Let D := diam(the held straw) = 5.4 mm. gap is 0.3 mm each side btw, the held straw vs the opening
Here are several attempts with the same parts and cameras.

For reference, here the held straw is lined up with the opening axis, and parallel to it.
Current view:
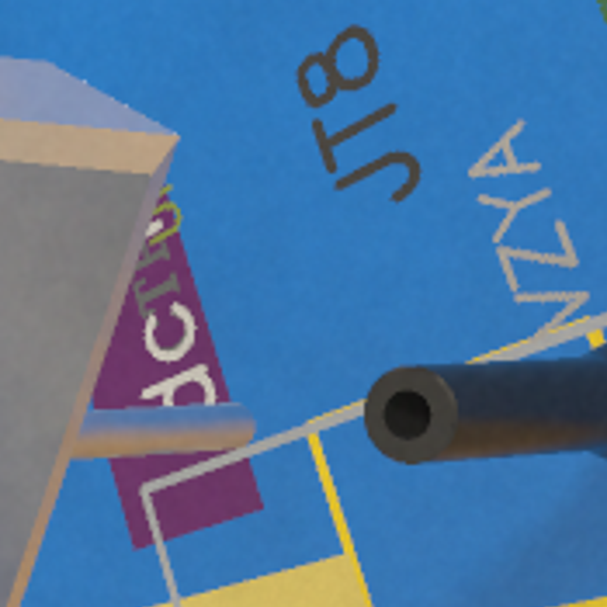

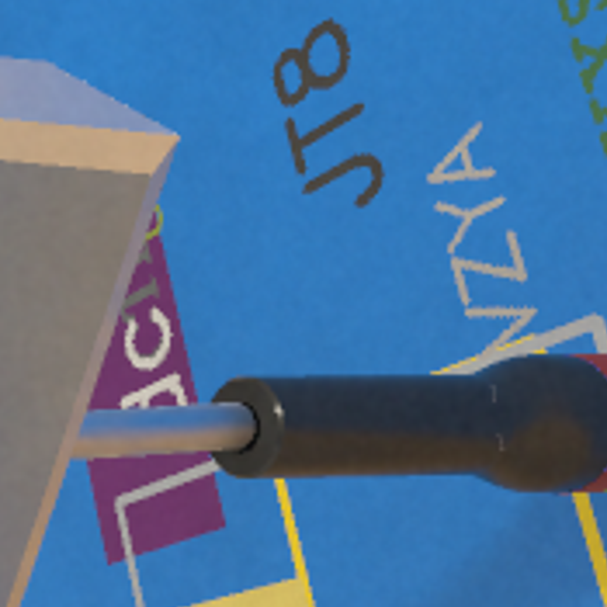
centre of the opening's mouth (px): x=240, y=427

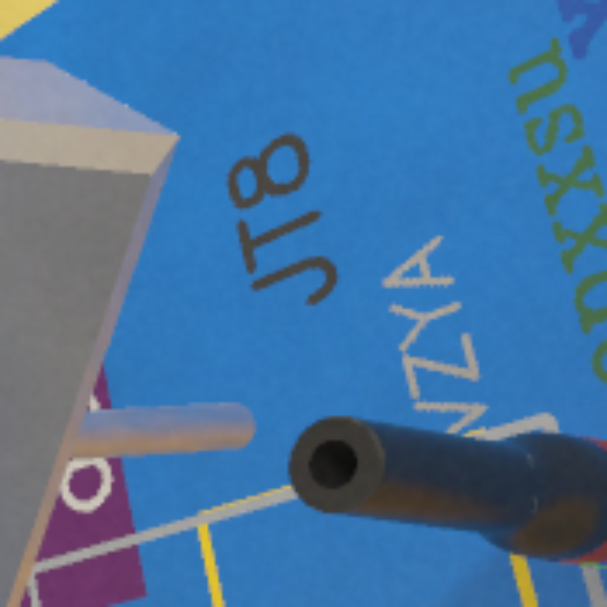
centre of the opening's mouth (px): x=332, y=464

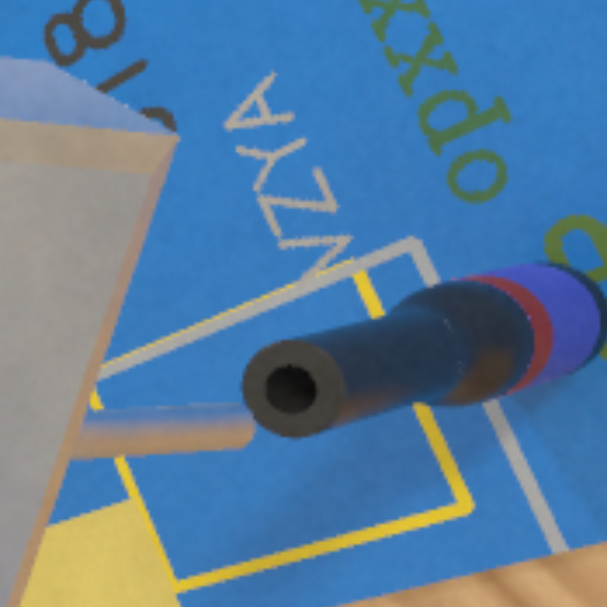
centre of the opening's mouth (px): x=290, y=389

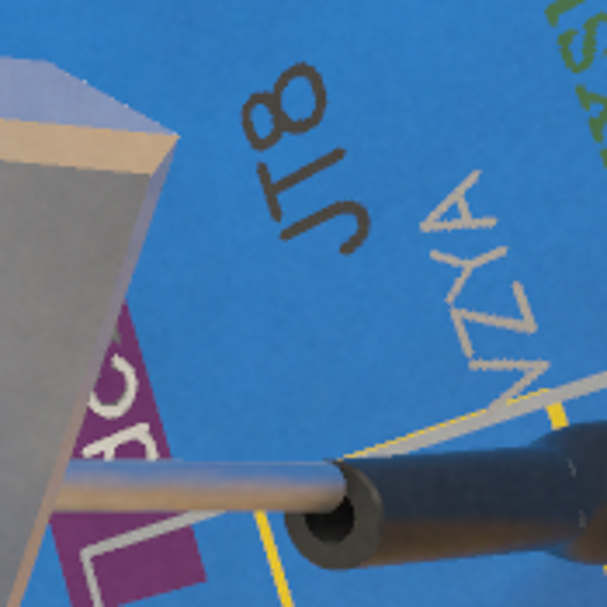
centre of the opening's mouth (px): x=329, y=515

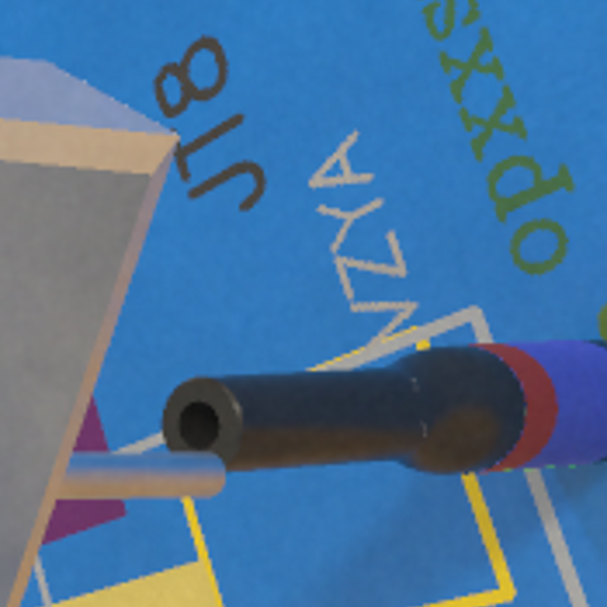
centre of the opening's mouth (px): x=198, y=425
